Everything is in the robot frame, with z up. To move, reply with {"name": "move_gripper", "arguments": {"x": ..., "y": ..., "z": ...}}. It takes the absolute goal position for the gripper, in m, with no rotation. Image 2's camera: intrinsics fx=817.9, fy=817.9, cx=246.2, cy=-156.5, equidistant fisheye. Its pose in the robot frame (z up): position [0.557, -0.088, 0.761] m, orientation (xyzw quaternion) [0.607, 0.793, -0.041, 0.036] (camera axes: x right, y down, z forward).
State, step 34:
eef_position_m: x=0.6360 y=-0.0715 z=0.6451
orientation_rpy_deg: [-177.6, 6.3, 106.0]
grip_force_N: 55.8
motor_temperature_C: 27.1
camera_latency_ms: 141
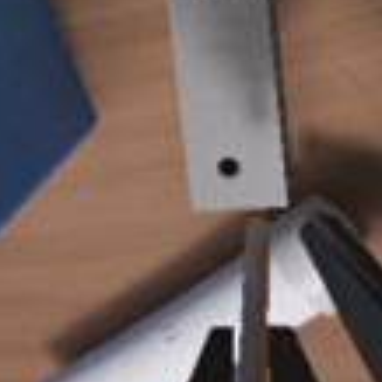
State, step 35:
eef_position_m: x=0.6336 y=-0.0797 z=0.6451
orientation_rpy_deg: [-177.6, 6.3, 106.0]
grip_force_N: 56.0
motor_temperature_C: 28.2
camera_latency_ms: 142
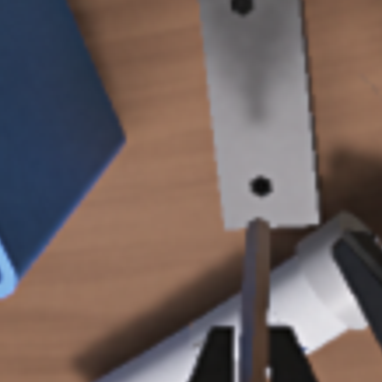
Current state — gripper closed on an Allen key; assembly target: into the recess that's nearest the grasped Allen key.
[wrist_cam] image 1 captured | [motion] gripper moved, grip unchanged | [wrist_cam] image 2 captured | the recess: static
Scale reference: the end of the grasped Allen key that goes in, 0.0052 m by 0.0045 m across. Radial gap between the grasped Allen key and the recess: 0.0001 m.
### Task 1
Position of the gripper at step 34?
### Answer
x=0.6360 y=-0.0715 z=0.6451

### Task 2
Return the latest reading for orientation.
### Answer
[-177.6, 6.3, 106.0]

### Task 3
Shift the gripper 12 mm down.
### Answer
{"name": "move_gripper", "arguments": {"x": 0.6336, "y": -0.0797, "z": 0.6331}}

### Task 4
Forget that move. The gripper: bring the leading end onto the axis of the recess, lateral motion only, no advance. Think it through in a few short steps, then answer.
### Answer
Now at x=0.6336 y=-0.0797 z=0.6451
Move by x=0.0035 y=-0.0011 z=0.0000
x: 0.6336 + 0.0035 = 0.6371
y: -0.0797 - 0.0011 = -0.0808
z: 0.6451 + 0.0000 = 0.6451
Answer: {"name": "move_gripper", "arguments": {"x": 0.6371, "y": -0.0808, "z": 0.6451}}
